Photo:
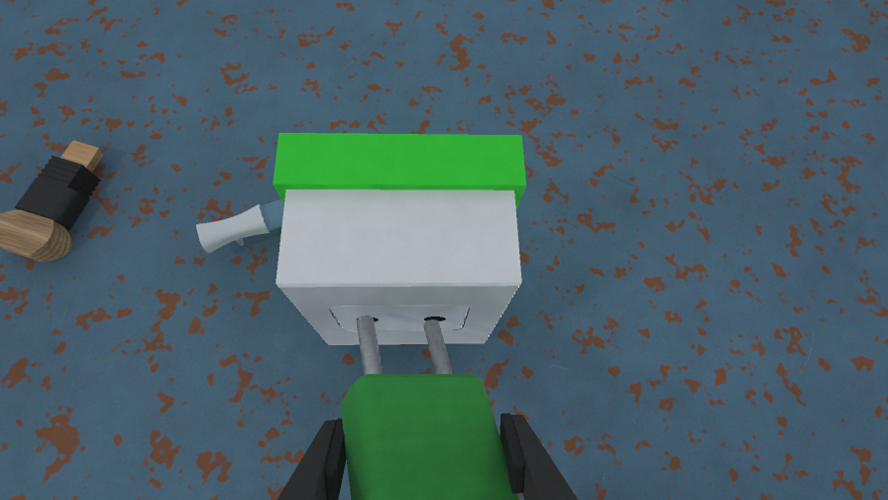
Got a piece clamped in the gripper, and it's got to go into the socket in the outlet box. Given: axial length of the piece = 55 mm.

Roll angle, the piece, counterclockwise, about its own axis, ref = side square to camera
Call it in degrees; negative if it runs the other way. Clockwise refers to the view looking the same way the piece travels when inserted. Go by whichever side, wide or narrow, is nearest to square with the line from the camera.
-28.1

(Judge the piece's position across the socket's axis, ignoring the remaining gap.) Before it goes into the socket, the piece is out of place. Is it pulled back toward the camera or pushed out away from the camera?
Pulled back

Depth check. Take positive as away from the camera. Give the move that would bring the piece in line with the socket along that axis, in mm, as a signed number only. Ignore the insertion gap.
+9.3

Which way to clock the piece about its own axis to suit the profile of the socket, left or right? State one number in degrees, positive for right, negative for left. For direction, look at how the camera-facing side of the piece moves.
-25.4

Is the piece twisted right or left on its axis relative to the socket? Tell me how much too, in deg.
Right, 25.4°

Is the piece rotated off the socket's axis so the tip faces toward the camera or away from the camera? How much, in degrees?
Away, 18.8°

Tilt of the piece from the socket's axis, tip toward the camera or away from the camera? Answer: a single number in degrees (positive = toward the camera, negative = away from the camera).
-18.8

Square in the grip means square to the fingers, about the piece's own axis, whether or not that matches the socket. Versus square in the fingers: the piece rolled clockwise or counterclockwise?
Clockwise

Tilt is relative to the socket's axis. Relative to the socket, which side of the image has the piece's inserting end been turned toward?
Left

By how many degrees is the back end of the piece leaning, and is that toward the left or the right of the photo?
10.9°, toward the right.
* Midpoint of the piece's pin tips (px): (398, 321)
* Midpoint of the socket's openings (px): (401, 319)
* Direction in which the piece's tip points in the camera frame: [-0.23, -0.75, 0.62]
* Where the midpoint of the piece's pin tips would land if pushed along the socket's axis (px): (399, 310)
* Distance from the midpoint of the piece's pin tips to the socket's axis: 9.3 mm
